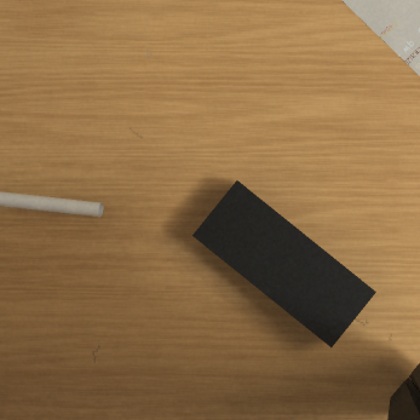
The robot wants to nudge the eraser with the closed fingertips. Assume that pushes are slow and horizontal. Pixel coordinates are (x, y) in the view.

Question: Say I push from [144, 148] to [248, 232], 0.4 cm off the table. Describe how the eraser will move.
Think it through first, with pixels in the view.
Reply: In the view, it goes mostly right.
The center of mass is at [284, 262].
The push's line passes through the center of mass.
Pushing right, through the center of mass, slides it with almost no turn.
Answer: It slides along with almost no turn.
